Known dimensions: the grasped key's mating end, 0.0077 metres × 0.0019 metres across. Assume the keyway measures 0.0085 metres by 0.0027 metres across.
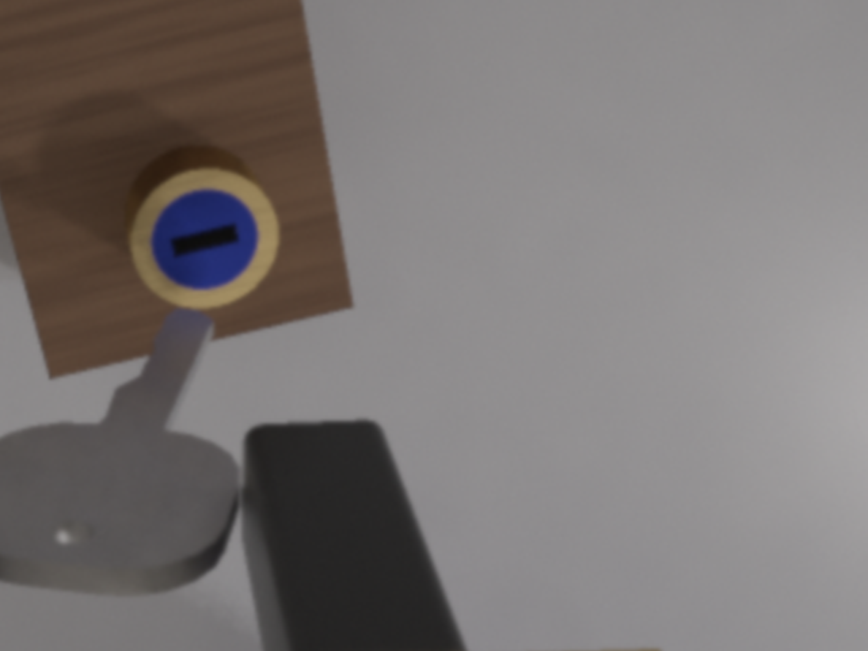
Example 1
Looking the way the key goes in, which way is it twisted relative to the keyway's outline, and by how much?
Clockwise, 11°

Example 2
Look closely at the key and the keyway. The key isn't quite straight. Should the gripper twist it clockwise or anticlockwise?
anticlockwise

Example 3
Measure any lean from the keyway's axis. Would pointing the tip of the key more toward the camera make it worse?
No

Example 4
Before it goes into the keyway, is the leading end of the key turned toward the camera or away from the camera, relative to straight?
away

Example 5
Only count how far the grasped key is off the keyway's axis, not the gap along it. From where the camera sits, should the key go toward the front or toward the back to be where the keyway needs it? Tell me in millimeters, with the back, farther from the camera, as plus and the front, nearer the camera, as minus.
-6.9 mm

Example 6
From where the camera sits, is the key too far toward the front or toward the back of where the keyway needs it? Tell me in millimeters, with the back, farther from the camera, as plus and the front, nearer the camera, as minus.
+6.9 mm

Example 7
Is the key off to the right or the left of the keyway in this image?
The left

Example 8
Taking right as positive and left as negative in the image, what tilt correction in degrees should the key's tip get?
-17°

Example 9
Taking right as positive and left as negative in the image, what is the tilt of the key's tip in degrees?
17°

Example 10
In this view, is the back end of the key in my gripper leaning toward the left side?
Yes
